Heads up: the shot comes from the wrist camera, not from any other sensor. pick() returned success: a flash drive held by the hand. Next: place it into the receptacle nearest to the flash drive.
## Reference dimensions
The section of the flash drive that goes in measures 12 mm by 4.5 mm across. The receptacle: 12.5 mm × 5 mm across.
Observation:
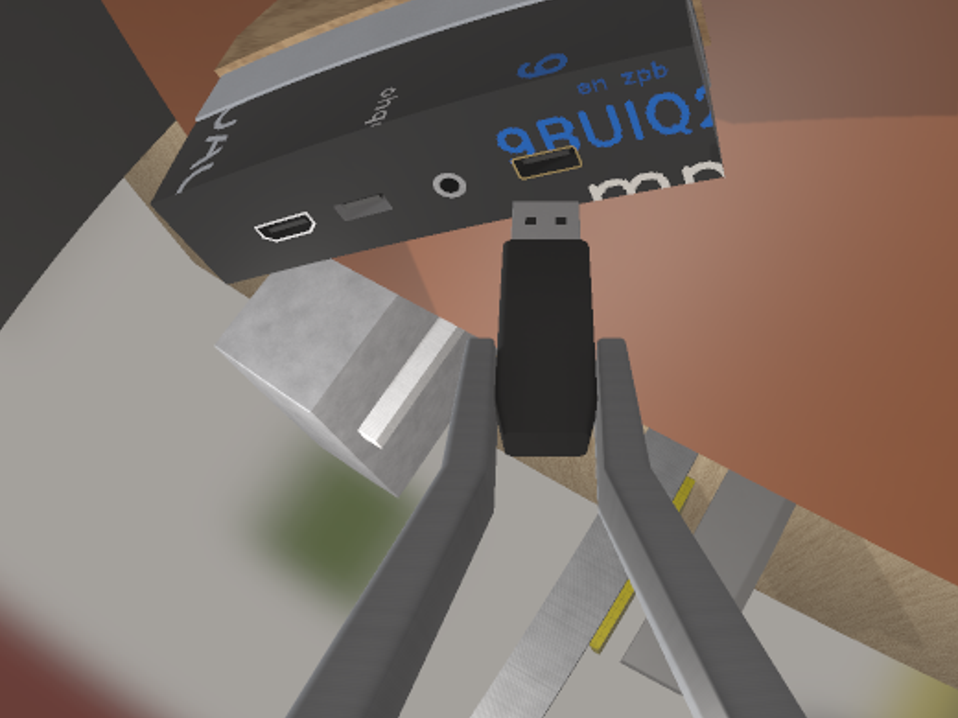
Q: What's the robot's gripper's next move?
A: Swing the flash drive's rear end 3 deg to the left and 5 deg away from the viewer, pivoting on its tip. Turn it 19 deg anticlockwise, as seen from its rear end. Shift the flash drive 1 mm to the left. Then guide it straight in.
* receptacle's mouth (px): (546, 162)
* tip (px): (545, 209)
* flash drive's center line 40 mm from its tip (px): (545, 387)
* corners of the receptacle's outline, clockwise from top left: (512, 160), (573, 146), (581, 165), (521, 178)
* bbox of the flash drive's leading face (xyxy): [512, 200, 579, 218]
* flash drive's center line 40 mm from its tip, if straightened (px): (530, 398)
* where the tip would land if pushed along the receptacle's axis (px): (550, 162)
